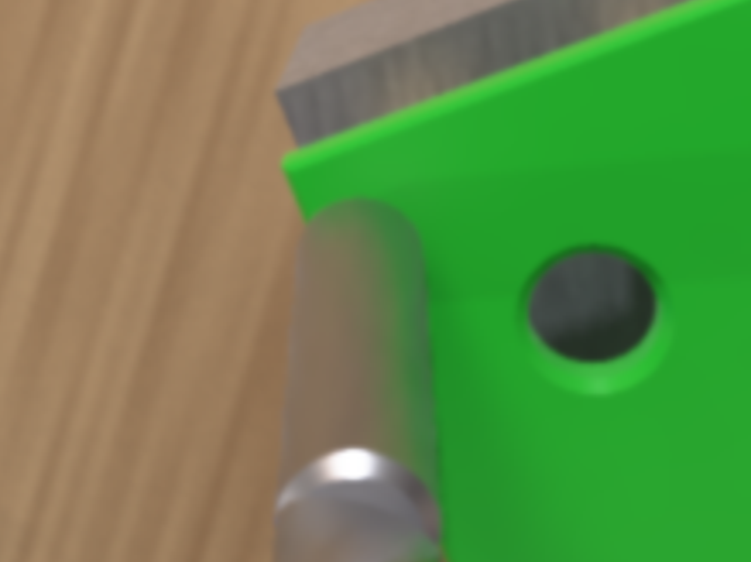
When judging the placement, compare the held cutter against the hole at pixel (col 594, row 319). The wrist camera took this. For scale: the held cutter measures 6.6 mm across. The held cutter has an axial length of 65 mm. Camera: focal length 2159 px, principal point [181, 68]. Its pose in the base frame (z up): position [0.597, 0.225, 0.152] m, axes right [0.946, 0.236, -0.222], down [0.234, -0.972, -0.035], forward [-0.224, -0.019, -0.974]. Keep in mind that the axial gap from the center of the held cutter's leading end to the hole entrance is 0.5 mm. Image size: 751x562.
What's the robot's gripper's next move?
Tilt the held cutter's back end 2.8 deg left and 6.9 deg towards the camera, pivoting on its leading end. Shift the held cutter 1.21 cm right and 0.36 cm away from the camera. Then push it straight in.

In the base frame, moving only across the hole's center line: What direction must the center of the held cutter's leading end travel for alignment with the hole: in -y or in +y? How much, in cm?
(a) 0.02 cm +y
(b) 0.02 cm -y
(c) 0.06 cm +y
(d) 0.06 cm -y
d

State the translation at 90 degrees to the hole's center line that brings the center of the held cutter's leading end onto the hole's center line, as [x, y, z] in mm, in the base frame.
[12.5, -0.6, -1.9]

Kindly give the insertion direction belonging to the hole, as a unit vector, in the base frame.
[-0.13, 0.20, -0.97]

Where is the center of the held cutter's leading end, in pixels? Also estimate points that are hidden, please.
[360, 251]

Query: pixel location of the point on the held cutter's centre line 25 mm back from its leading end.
[357, 483]

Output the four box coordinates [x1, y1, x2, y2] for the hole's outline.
[527, 256, 661, 382]

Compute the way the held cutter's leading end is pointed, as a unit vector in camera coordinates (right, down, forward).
[0.08, -0.30, 0.95]

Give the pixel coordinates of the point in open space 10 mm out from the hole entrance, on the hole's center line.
[605, 382]

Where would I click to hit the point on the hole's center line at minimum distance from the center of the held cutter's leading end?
[594, 322]

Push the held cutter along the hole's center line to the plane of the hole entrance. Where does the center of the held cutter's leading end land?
[360, 249]

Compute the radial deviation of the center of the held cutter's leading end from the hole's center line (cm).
1.26 cm
